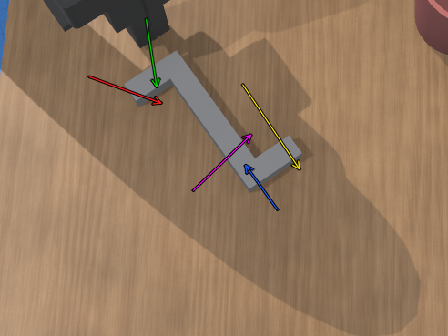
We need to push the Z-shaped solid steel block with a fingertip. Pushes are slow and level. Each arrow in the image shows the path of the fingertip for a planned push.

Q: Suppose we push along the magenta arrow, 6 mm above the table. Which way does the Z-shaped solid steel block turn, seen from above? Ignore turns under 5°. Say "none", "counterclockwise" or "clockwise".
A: counterclockwise
